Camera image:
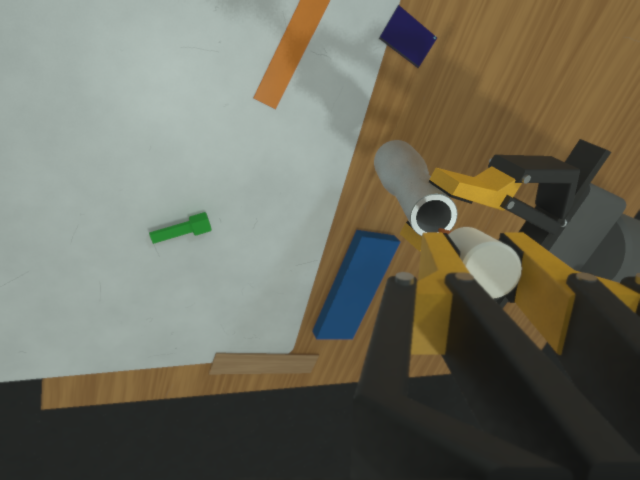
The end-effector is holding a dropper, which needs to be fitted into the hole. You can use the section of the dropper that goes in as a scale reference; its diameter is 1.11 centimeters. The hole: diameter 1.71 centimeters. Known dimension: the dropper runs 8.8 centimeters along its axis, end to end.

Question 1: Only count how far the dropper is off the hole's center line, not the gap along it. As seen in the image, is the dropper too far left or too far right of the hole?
Too far right
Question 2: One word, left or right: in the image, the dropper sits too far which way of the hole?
right
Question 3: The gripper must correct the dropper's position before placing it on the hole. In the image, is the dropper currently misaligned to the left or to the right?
To the right
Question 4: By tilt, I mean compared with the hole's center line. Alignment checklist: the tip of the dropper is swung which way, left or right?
right
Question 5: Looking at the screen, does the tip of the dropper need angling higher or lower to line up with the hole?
Higher
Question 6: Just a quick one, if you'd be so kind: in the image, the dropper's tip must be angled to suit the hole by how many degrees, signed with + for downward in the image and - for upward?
-14°
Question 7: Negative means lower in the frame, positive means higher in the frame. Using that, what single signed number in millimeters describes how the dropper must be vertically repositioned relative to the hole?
+6.7 mm
